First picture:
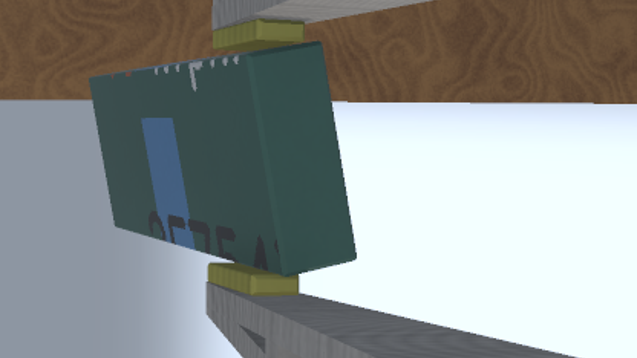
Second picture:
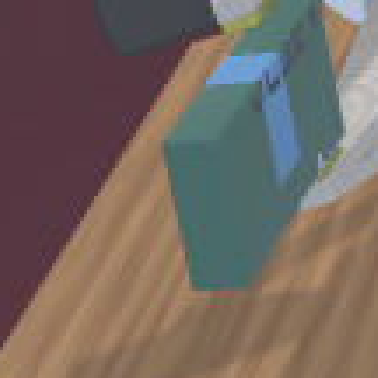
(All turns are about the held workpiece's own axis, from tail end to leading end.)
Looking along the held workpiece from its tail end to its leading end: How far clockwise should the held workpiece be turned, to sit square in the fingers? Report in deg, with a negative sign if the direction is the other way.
12

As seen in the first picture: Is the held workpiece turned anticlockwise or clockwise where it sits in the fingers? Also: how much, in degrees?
anticlockwise, 12°

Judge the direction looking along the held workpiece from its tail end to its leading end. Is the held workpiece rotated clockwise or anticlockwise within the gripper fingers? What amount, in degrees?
anticlockwise, 12°
